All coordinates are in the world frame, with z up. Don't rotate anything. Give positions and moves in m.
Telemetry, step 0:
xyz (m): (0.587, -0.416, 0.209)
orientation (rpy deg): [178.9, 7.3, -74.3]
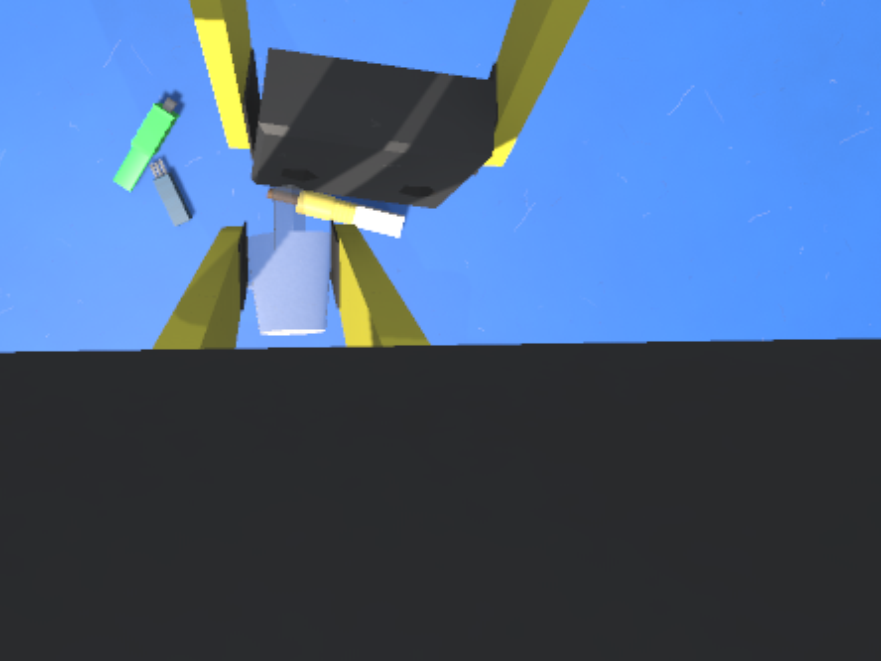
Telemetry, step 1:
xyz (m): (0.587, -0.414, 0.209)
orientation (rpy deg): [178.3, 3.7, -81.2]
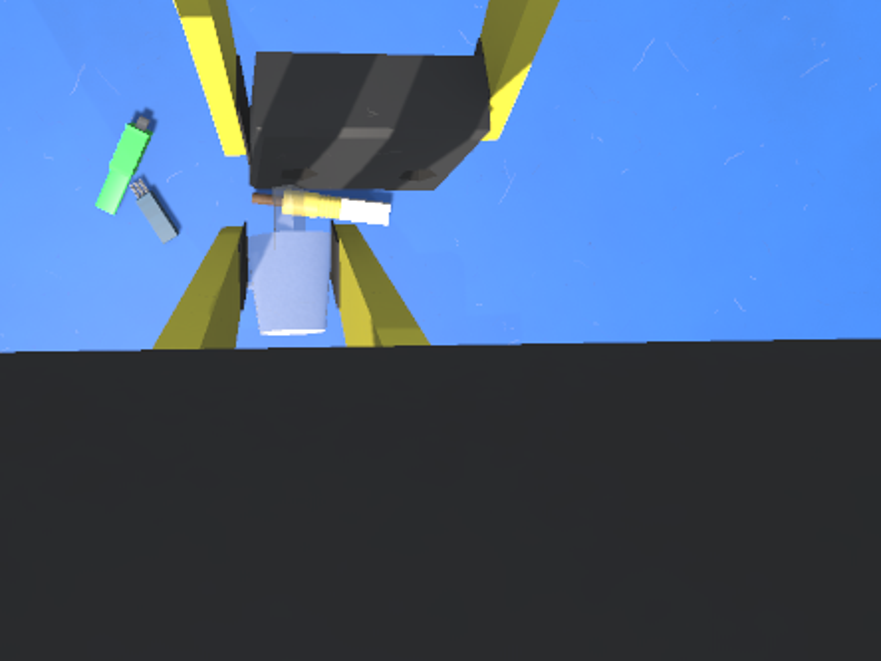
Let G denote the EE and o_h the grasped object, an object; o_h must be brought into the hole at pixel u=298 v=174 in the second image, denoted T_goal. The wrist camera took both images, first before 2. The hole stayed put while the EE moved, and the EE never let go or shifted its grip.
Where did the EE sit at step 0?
(0.587, -0.416, 0.209)
